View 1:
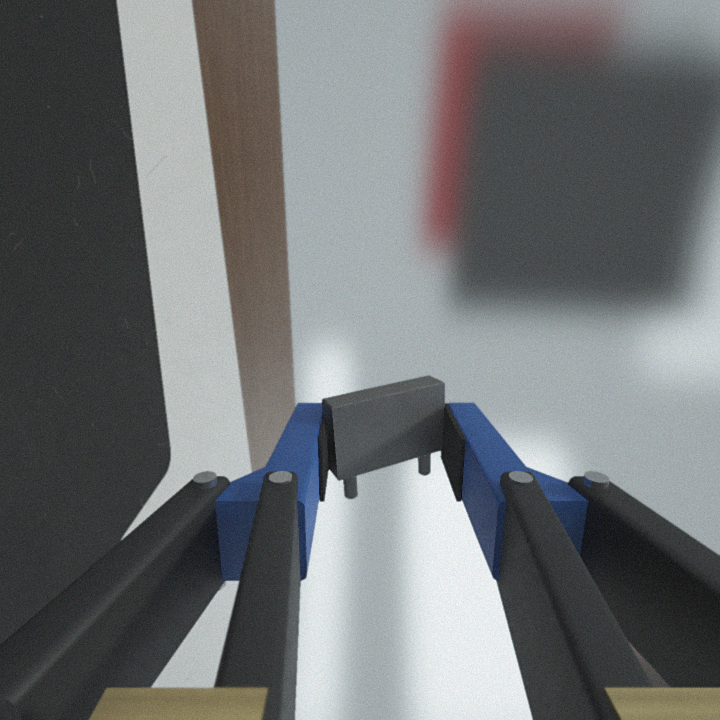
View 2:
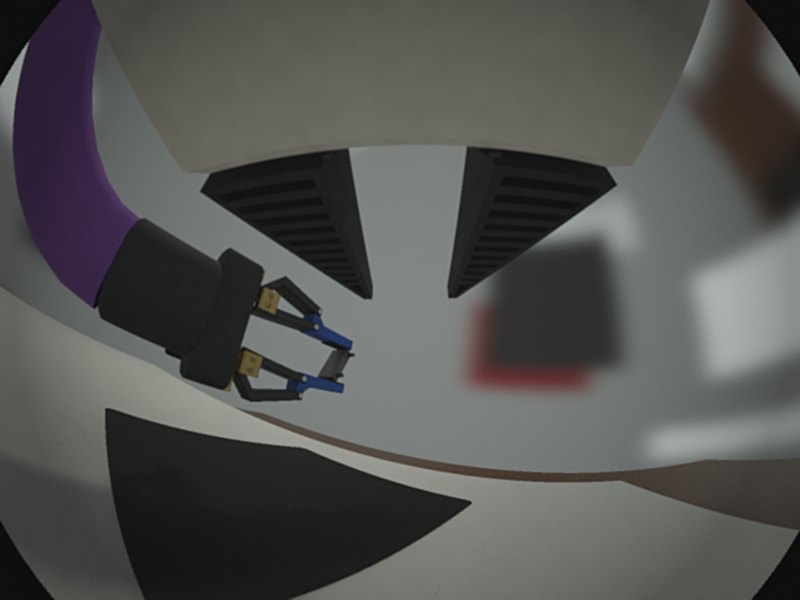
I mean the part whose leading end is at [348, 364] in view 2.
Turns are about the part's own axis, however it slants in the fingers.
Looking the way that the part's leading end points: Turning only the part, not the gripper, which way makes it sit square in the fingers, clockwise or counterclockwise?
Clockwise
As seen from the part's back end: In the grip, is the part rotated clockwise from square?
No
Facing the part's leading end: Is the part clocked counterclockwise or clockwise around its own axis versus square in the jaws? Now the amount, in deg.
Clockwise, 24.7 degrees
